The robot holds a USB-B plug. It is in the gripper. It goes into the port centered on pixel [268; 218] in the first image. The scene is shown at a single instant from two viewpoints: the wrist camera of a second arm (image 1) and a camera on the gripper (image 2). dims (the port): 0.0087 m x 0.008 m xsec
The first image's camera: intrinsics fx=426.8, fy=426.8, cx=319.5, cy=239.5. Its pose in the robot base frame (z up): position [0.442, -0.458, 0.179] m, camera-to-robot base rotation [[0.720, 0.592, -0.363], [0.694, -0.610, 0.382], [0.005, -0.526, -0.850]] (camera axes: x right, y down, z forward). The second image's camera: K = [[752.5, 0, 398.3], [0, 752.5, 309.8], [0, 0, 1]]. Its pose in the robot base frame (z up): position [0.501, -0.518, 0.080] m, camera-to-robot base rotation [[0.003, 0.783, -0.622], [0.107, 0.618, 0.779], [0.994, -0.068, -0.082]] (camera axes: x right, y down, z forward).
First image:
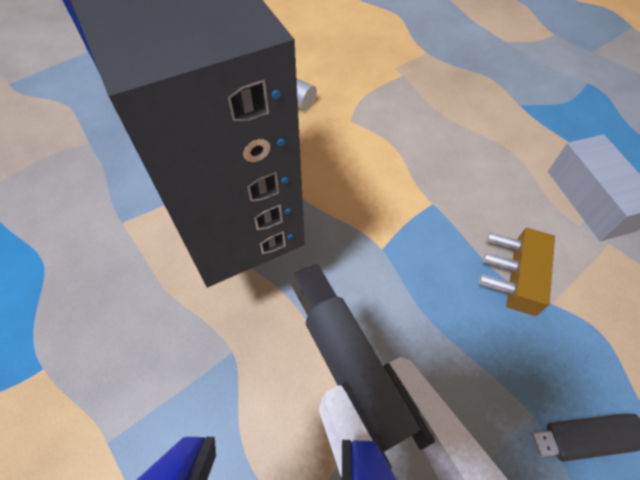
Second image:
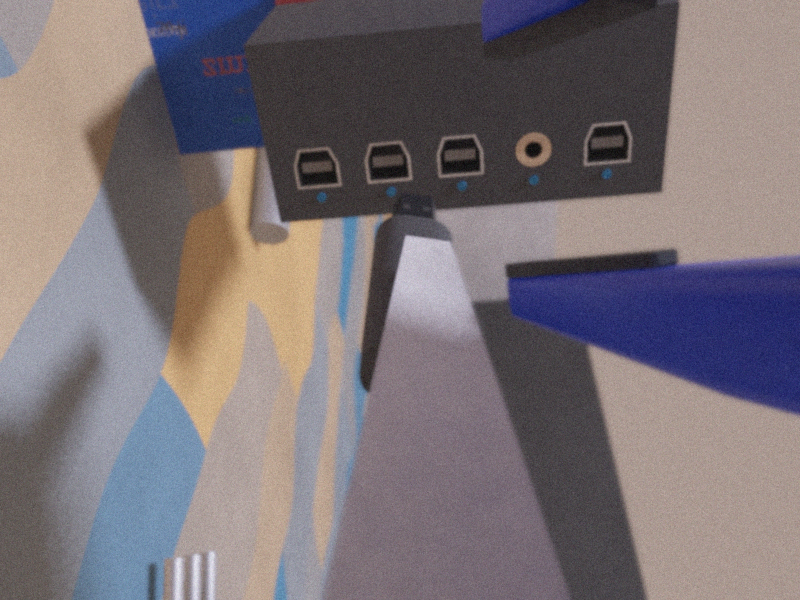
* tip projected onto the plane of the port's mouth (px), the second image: (415, 158)
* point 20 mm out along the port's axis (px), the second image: (383, 202)

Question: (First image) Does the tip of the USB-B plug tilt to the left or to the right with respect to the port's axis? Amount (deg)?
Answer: 0°
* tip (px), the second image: (414, 212)
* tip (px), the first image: (303, 274)
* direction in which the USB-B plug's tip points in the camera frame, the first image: [-0.46, -0.76, 0.47]
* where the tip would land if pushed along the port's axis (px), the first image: (266, 207)
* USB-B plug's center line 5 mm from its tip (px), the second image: (413, 224)
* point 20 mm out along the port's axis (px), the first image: (295, 267)
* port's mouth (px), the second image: (387, 162)
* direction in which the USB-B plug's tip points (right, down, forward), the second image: [0.03, -0.55, 0.84]

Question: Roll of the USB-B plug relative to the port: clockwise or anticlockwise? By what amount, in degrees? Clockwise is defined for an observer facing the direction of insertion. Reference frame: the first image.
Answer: clockwise, 14°

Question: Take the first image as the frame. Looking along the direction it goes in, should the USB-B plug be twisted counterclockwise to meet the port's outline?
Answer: Yes.
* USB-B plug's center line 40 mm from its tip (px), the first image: (378, 408)

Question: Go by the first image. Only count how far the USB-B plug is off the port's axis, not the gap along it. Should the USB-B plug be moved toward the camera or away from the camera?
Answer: away from the camera
